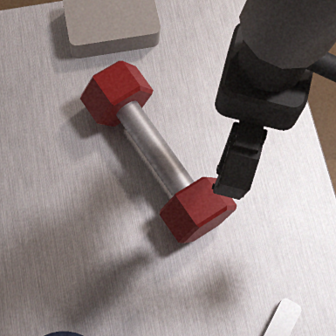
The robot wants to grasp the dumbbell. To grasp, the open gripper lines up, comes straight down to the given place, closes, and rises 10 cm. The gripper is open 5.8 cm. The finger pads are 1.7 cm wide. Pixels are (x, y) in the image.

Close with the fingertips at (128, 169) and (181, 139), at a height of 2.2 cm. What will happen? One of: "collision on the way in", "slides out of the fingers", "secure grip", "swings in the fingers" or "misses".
secure grip
